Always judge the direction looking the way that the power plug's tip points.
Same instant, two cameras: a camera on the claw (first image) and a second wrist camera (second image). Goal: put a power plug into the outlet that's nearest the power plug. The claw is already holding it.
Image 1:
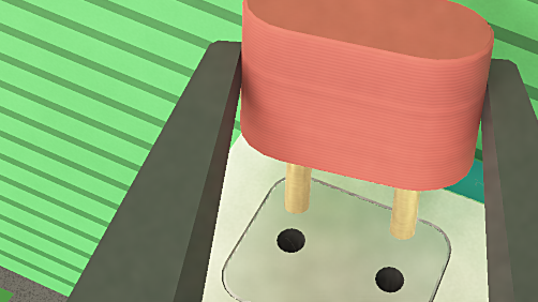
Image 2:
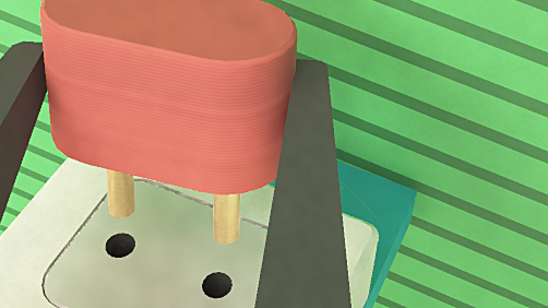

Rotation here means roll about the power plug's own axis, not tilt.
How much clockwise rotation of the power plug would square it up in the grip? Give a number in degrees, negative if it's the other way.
-13.4
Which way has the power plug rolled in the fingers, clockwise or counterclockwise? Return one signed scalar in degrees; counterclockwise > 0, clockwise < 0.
-13.4
